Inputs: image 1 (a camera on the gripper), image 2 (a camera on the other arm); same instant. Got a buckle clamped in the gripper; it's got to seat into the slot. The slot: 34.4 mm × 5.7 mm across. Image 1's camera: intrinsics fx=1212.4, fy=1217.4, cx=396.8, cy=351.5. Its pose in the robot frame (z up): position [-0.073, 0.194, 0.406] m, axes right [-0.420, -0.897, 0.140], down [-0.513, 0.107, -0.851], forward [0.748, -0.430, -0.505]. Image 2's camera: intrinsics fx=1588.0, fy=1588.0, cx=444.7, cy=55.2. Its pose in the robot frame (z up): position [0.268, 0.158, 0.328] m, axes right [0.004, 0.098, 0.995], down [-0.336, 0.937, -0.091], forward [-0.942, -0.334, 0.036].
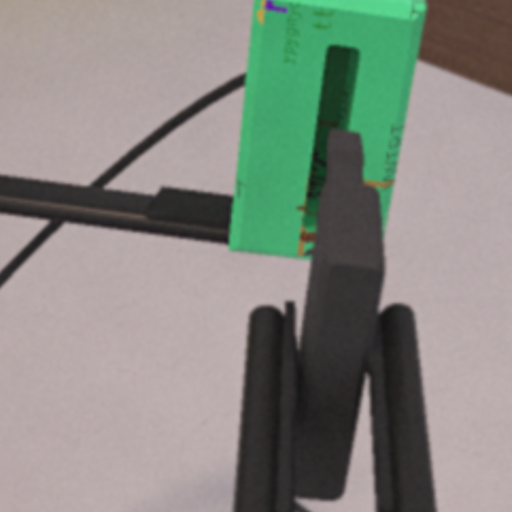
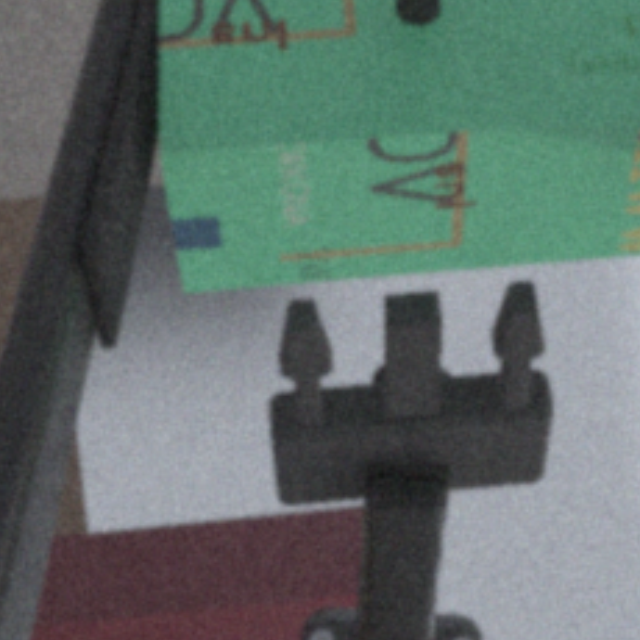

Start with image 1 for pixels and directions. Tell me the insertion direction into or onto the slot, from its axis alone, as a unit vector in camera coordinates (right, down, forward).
[-0.05, -0.57, 0.82]
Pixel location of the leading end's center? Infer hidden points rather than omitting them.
(331, 222)
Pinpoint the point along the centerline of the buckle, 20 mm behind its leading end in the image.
(332, 291)
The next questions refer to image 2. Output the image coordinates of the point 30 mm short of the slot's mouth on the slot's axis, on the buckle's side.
(412, 313)
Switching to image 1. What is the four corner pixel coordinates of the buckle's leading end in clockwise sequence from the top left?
(330, 128), (361, 132), (333, 307), (304, 304)
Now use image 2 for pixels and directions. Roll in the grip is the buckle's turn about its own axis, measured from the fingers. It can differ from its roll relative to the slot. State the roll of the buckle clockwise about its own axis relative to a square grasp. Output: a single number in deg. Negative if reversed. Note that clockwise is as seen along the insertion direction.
+9
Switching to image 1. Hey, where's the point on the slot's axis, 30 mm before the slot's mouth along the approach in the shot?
(331, 228)
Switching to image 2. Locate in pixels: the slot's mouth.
(415, 162)
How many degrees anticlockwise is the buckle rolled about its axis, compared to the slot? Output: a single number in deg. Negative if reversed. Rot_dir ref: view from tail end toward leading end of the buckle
0
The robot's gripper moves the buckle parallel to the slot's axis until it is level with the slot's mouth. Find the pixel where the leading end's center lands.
(416, 162)
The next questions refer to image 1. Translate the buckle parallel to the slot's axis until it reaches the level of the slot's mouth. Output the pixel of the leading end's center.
(330, 142)
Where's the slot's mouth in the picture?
(330, 142)
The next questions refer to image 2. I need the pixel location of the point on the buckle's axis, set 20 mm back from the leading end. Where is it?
(411, 390)
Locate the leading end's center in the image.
(413, 306)
